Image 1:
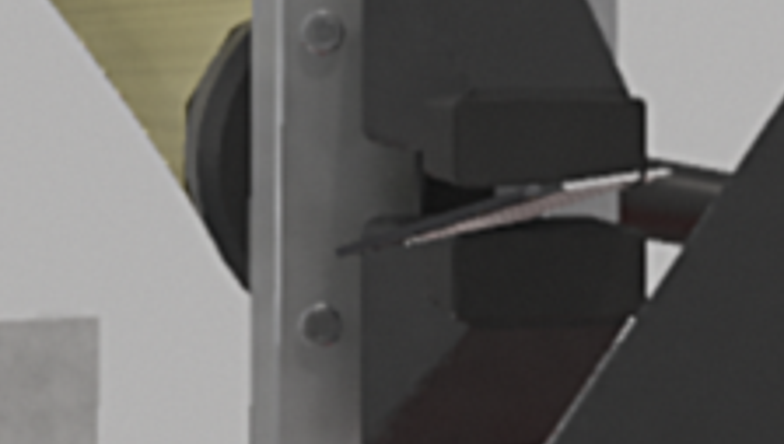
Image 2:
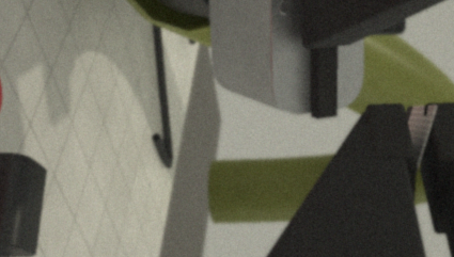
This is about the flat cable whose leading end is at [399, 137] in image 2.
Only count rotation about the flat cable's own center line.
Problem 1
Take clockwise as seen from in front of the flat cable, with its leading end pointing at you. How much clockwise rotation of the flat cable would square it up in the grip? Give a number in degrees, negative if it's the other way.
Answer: 18
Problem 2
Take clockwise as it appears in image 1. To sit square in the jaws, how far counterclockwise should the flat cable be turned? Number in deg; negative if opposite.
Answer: -18
